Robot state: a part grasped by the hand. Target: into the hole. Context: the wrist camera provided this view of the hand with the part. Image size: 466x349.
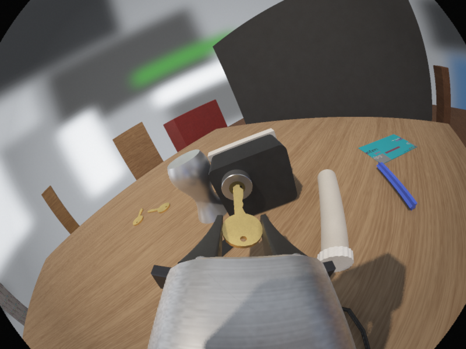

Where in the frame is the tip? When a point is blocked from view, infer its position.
x=237, y=185

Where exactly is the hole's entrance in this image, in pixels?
x=237, y=188

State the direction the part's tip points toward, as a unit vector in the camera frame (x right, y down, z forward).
[-0.04, -0.59, 0.81]

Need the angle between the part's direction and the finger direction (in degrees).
12.4

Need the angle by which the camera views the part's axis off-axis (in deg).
40.5

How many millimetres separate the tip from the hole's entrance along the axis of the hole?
8.9 mm

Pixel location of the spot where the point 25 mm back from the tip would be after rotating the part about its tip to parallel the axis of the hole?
x=240, y=204

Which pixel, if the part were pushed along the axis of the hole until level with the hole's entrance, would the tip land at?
x=237, y=180

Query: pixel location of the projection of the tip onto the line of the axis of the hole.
x=237, y=193

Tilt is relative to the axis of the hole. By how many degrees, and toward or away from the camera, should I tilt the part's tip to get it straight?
9.1 degrees, away from the camera.

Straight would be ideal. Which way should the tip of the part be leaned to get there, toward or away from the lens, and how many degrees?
Away from the lens, 9.1°

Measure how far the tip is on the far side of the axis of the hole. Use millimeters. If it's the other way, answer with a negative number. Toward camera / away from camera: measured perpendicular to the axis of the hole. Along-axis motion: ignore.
-8.0

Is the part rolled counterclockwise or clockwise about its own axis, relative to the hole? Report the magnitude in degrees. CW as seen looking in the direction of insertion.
Hard to tell from this view: somewhere between 27.0 degrees clockwise and 3.0 degrees counterclockwise. I'd look again from closer, or from another side.

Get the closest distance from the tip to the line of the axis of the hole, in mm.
8.1
